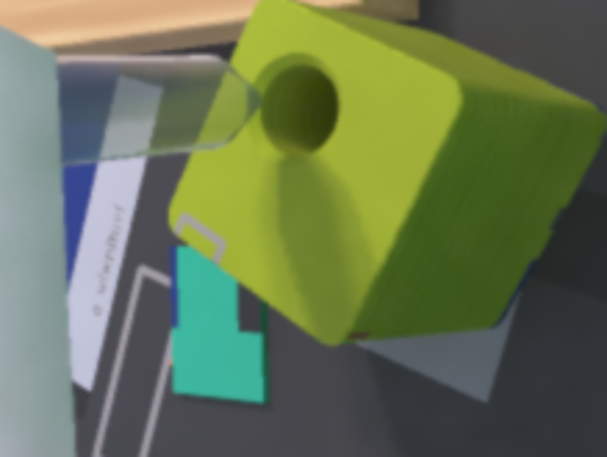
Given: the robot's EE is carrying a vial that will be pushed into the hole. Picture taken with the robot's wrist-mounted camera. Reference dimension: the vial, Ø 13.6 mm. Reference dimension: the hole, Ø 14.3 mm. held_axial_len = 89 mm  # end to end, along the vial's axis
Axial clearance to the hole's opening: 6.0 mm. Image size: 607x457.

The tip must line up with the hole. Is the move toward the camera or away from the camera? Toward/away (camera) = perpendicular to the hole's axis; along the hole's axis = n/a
Toward
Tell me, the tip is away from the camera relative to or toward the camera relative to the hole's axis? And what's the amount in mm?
Away, 3 mm
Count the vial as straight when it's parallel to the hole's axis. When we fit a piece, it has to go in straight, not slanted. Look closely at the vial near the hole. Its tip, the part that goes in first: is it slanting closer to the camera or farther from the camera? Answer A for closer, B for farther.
B
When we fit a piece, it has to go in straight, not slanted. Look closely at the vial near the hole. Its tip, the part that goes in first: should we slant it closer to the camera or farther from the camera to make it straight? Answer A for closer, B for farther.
A
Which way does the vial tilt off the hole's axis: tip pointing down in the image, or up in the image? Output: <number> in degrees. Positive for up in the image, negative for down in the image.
6
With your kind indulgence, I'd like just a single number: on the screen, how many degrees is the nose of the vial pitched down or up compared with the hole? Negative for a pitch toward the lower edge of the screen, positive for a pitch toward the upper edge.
+6°
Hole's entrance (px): (292, 109)
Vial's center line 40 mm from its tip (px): (80, 110)
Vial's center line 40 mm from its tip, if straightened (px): (61, 74)
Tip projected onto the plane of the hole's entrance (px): (276, 103)
